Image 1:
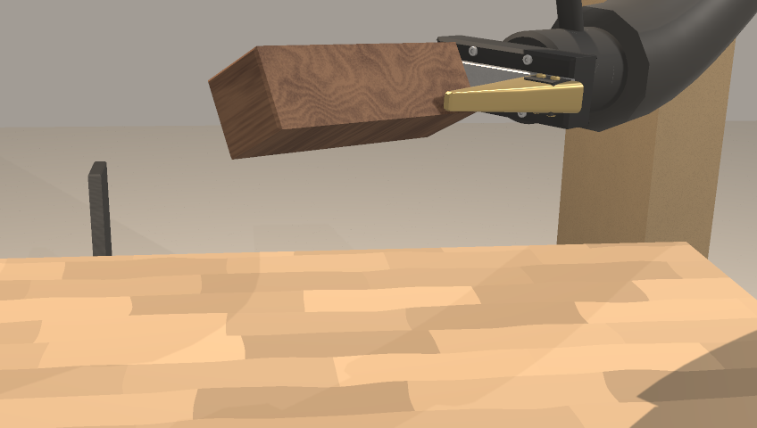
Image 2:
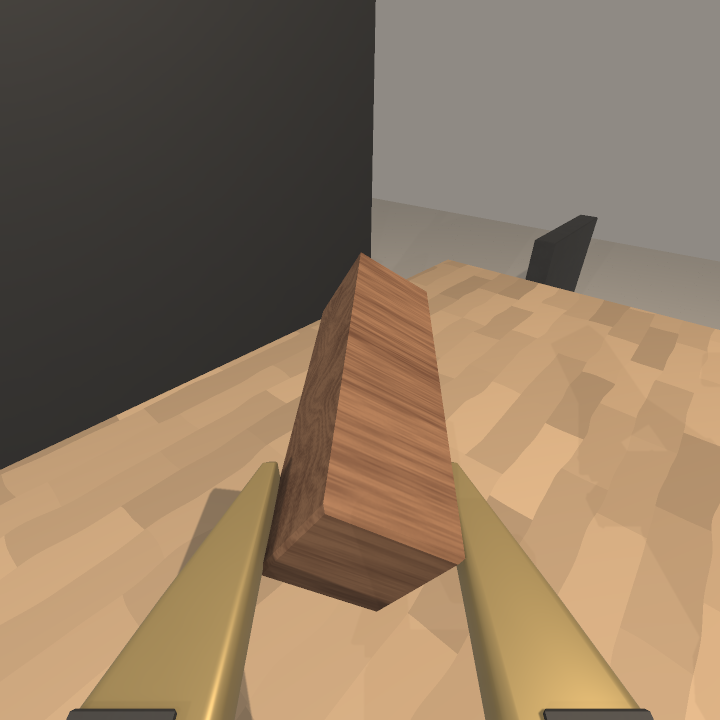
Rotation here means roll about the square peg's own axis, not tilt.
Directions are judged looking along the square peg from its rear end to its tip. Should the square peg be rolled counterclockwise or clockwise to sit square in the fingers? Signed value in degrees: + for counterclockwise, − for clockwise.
31

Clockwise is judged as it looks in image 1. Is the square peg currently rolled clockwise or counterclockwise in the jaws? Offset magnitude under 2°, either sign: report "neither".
counterclockwise

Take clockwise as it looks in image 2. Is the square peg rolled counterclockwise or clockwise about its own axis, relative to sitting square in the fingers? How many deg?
clockwise, 31°
